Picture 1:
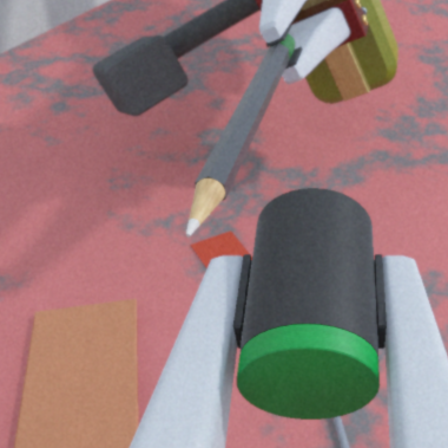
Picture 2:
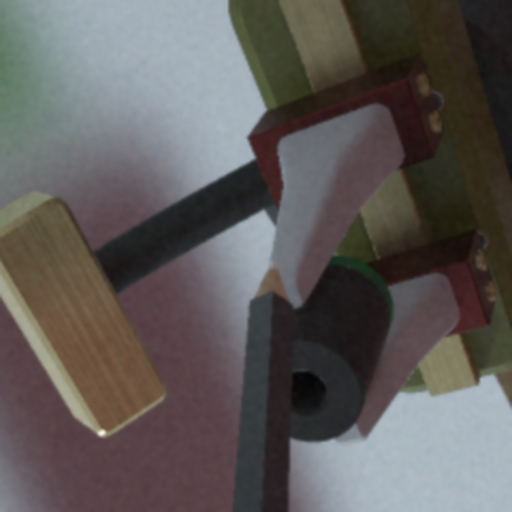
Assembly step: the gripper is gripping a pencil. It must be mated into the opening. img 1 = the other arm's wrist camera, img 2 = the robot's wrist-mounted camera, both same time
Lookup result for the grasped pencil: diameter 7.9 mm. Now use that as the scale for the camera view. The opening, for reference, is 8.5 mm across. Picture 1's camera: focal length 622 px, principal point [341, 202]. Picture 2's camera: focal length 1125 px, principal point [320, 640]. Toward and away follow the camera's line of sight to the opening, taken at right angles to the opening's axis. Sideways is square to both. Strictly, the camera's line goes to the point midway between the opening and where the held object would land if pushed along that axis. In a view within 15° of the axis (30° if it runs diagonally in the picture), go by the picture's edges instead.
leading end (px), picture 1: [188, 235]
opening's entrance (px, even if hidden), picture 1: [314, 228]
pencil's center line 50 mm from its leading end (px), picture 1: [243, 126]
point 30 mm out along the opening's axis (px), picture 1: [318, 131]
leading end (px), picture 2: [273, 262]
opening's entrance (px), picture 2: [304, 392]
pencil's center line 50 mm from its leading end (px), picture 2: [263, 436]
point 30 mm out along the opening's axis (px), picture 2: [264, 488]
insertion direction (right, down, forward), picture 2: [0.21, -0.68, 0.70]
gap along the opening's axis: 4.4 mm
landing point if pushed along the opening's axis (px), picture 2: [279, 251]
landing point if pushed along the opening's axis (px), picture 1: [184, 251]

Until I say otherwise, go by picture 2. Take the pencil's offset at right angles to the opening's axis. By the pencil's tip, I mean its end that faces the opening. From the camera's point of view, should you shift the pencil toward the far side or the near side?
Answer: The far side

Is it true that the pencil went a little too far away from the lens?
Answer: No

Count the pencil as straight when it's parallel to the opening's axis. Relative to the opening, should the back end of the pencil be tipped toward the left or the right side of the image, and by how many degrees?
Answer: Toward the left side, 12 degrees

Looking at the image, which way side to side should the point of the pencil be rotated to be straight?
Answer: Right

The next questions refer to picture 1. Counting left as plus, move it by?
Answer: -24.6 mm

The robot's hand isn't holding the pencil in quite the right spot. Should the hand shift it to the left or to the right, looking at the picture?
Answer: It should shift it to the right.
